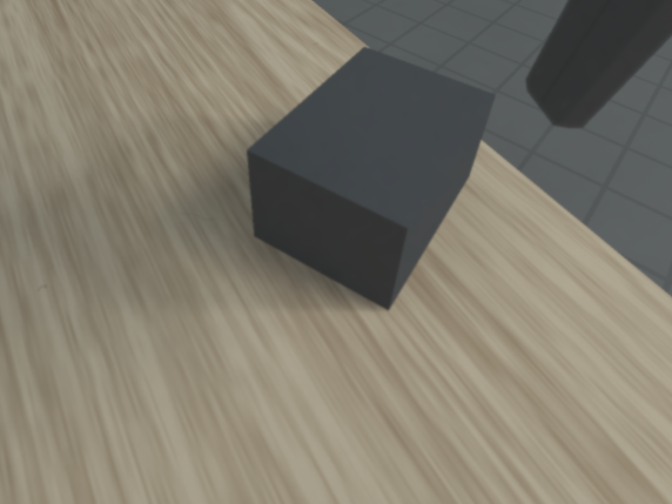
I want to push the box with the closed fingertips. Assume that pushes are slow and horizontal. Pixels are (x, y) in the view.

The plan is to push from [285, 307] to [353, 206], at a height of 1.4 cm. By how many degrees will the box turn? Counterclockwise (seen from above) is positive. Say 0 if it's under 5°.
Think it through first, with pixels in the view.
In the view, it goes mostly up.
The center of mass is at [375, 165]. Projected to the push's height, it's at [373, 178].
The push's line passes through the center of mass.
Pushing up, through the center of mass, slides it with almost no turn.
Answer: 0
